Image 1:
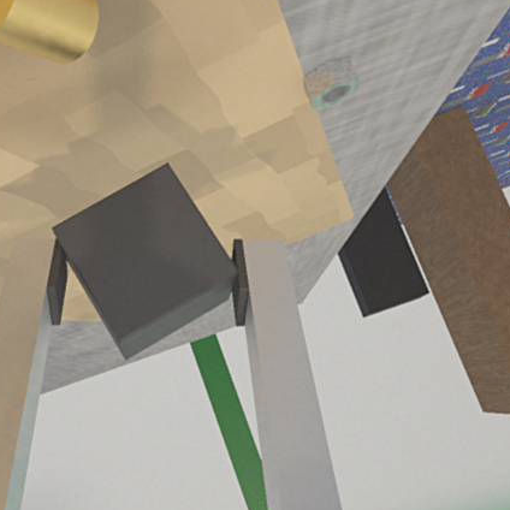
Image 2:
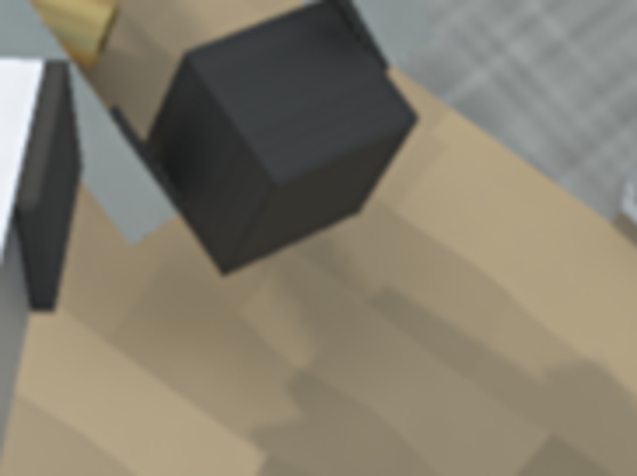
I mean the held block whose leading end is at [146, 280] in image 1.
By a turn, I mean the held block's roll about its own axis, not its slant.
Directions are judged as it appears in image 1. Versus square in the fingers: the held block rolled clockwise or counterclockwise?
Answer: Counterclockwise
